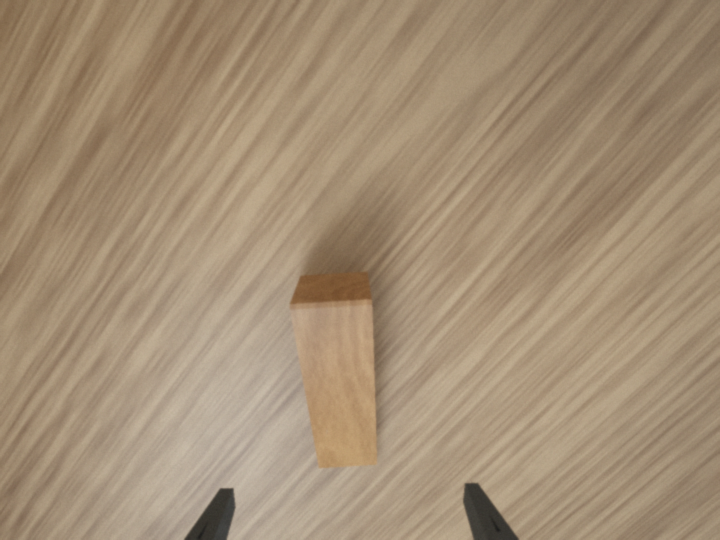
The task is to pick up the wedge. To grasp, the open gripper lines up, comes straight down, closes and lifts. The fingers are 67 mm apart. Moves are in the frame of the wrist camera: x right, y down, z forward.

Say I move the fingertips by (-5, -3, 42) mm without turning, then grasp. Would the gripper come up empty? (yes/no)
yes

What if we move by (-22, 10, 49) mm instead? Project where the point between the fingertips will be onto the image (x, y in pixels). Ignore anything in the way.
(300, 451)
